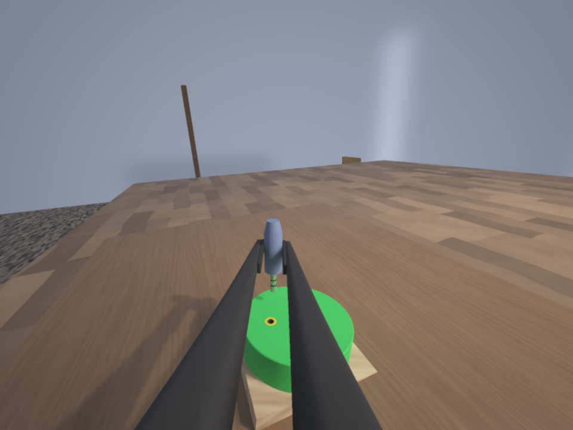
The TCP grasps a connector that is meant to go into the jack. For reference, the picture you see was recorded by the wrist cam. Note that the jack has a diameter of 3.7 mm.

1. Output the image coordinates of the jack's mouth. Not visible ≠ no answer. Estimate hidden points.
(270,321)
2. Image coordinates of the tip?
(273,291)
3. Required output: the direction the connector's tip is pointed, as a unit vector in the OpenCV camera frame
[-0.01, 0.96, 0.30]
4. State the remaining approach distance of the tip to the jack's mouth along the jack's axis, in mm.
8.0 mm
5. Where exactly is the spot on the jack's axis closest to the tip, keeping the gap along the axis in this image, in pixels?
(271,308)
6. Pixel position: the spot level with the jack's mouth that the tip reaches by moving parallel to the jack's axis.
(272,303)
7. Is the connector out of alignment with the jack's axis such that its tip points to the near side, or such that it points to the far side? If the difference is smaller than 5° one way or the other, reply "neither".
neither
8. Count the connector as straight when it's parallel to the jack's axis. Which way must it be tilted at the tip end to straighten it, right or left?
left
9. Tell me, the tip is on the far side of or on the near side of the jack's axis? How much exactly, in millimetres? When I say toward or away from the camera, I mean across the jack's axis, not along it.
15.1 mm to the far side
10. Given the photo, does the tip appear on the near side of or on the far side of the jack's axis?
Far side
